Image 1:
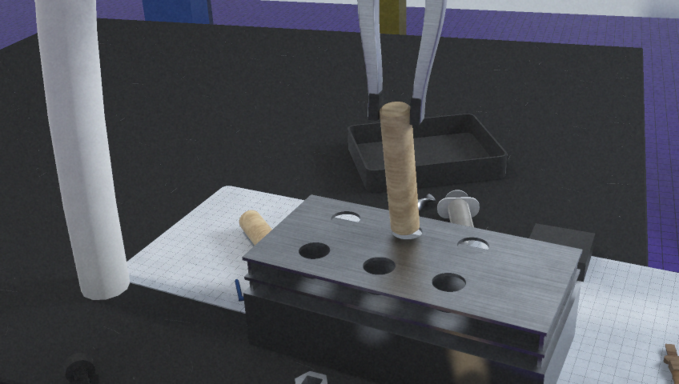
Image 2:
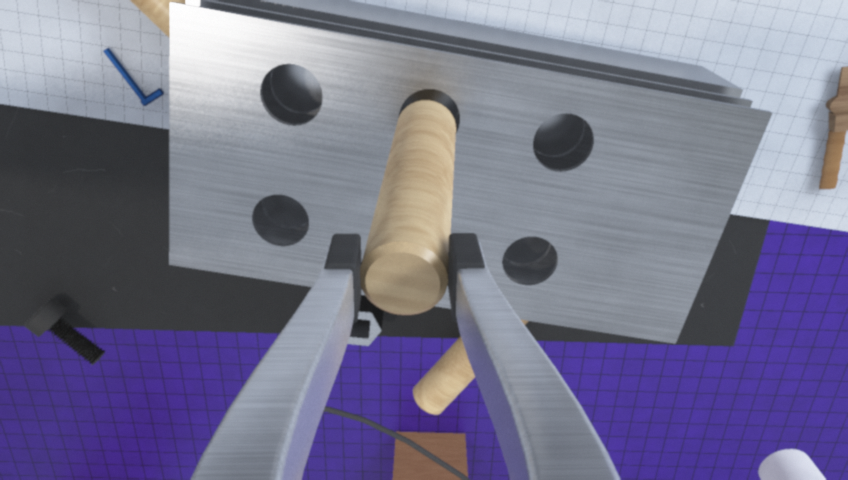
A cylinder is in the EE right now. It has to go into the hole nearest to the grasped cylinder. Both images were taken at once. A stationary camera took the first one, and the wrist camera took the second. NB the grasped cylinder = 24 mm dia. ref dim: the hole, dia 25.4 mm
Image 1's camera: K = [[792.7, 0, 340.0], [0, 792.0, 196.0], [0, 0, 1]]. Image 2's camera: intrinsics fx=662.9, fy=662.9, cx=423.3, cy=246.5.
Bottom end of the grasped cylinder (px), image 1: (405, 228)
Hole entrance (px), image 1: (407, 231)
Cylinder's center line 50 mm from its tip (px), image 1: (400, 176)
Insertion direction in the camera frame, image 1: [0.04, 0.88, 0.47]
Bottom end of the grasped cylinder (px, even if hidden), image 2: (426, 127)
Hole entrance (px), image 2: (429, 119)
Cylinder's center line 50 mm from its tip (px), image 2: (418, 181)
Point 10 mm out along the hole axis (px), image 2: (429, 126)
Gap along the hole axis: 3.9 mm
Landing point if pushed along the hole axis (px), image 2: (426, 124)
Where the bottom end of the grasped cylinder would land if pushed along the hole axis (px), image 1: (405, 232)

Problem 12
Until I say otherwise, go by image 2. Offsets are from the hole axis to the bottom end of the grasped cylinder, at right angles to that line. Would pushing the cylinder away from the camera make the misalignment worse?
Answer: Yes

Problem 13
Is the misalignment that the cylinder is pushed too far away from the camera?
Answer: Yes

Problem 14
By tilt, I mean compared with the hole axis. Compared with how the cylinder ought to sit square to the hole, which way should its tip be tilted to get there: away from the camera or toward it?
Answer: Away from the camera

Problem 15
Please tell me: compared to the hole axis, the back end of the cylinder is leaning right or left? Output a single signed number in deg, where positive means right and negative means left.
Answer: -3

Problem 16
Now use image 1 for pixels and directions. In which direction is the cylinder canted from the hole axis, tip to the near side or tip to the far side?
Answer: Far side

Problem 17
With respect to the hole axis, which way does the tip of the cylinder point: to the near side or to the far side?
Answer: Far side
